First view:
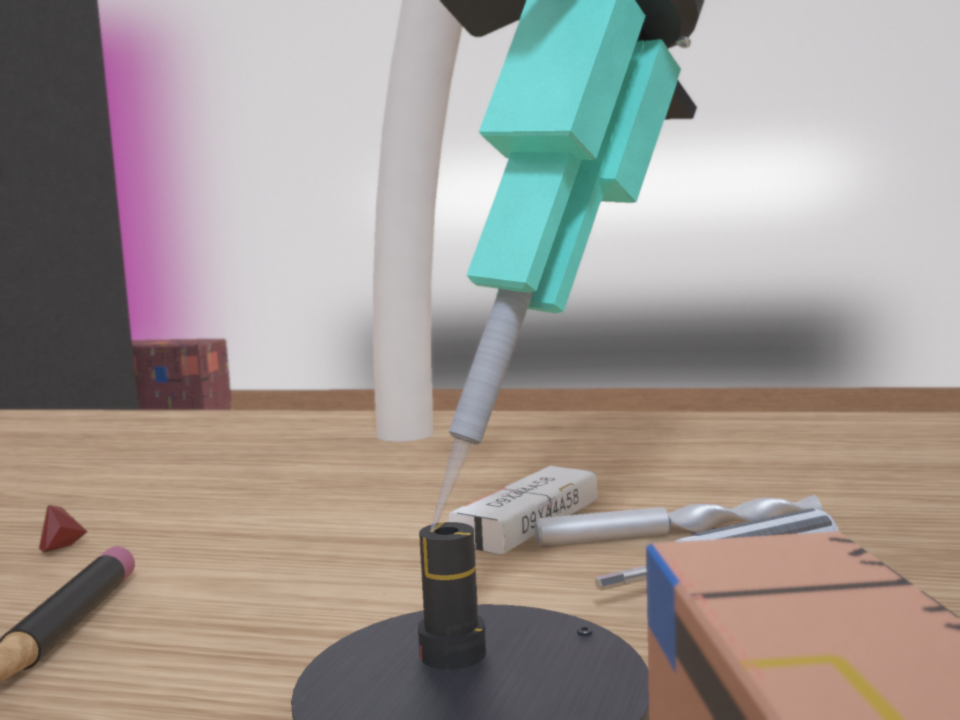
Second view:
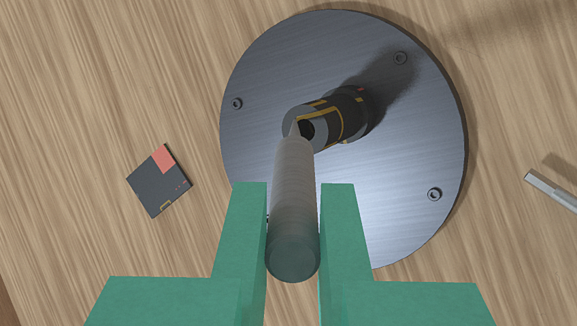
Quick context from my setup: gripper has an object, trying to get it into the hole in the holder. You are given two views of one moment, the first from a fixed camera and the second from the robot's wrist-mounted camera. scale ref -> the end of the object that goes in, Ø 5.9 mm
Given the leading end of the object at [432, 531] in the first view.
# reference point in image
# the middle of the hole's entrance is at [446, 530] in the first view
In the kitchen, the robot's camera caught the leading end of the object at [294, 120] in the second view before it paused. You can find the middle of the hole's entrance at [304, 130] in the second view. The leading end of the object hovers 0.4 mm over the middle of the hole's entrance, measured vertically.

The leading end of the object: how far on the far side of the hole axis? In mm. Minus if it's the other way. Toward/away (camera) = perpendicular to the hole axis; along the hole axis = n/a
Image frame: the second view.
1.9

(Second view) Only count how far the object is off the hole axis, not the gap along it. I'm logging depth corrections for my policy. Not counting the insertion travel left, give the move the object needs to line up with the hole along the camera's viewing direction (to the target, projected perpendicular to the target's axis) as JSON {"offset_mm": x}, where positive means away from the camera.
{"offset_mm": -1.9}

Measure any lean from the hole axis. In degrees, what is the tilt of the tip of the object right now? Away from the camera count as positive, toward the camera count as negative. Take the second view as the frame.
+23°

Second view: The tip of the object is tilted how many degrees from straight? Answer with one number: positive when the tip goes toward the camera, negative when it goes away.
-23°

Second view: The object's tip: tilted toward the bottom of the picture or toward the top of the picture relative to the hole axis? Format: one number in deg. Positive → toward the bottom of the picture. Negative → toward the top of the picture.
-17

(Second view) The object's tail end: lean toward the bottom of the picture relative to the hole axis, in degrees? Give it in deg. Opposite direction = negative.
17

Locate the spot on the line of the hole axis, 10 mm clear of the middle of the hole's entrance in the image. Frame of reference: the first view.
[444, 498]

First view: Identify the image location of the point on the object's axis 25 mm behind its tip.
[459, 452]

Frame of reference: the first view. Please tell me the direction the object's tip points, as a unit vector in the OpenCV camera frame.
[-0.33, 0.93, -0.16]

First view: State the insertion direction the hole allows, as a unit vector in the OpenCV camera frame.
[0.05, 0.99, 0.14]

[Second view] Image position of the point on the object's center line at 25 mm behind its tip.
[294, 146]

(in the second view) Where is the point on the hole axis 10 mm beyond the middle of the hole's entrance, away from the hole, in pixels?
[290, 136]

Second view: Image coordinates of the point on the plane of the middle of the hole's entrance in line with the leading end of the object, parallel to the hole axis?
[295, 120]

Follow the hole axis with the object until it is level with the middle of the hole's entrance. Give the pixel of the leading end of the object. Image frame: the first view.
[432, 532]
